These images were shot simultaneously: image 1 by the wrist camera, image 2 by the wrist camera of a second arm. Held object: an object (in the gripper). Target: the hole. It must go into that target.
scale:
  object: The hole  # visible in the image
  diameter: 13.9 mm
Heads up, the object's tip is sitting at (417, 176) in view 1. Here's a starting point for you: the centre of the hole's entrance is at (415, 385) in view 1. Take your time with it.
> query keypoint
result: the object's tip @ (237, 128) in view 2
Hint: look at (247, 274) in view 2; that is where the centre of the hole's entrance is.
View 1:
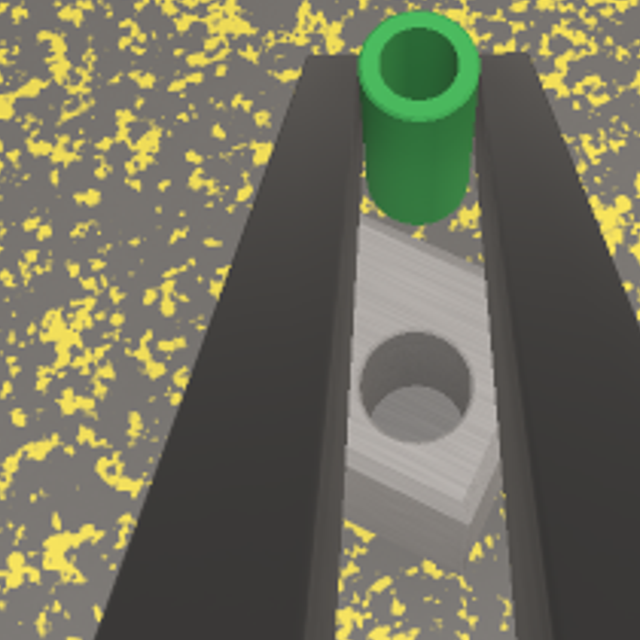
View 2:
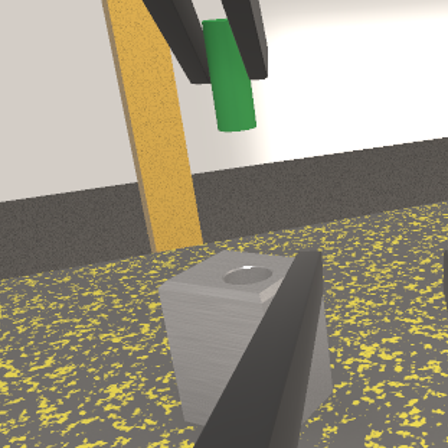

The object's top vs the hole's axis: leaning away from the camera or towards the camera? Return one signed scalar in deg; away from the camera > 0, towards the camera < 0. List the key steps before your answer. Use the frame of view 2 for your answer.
If it were straight, the object would be seen about 82° from end-on
It's seen about 80° from end-on
Its top leans 82 - 80 = 2° towards the camera, so its tip points away from the camera
=> -2
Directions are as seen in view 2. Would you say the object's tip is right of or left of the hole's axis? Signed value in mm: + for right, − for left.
2.9
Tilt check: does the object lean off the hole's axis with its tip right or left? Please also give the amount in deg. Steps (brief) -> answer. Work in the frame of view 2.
Tip at (237, 128)
20 mm back along its center line: (226, 52)
If it were straight, that would be at (226, 52)
The difference has a component of 0.0 px left
At about 3.77 px/mm, that's 0.0 / 3.77 = 0.0 mm
Its top leans asin(0.0 / 20) = 0° that way
=> 0 deg
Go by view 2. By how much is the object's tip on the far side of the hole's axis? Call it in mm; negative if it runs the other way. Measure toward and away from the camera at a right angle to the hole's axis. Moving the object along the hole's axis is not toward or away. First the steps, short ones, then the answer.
View 2: tip at (237, 128), hole at (247, 274)
View 1: tip at (417, 176), hole at (415, 385)
Let g be the gap along the axis, d the offset away from view 2's camera, and s the offset to the right in view 2
s ≈ 2.9 mm
In view 2 it looks 41.0 mm out along the axis: 0.94 g + 0.34 d = 41.0
In view 1 it looks 21.6 mm out along the axis: 0.25 g + 0.95 d + 0.2 s = 21.6
Solving: g = 39.4 mm, d = 11.8 mm
=> 11.8
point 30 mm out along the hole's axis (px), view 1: (415, 314)
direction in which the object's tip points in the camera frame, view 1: [0.02, 0.38, 0.92]
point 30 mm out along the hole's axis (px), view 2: (232, 170)
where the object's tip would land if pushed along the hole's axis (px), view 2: (255, 260)
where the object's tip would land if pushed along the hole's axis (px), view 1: (417, 291)
